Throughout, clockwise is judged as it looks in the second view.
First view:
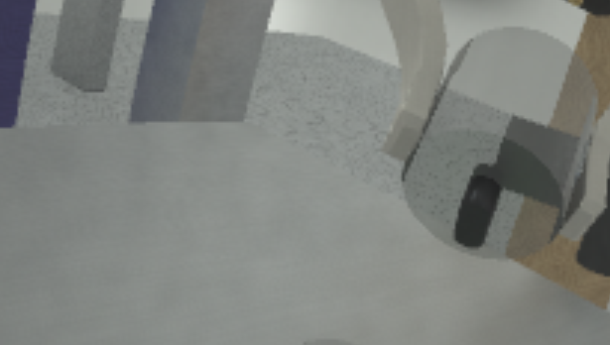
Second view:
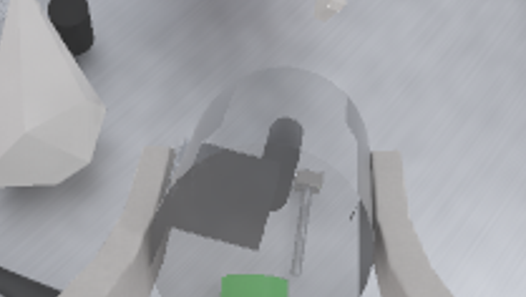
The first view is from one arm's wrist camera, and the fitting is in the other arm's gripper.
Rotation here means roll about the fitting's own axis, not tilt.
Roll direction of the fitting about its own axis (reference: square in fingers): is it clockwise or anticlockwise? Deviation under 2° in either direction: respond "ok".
Clockwise
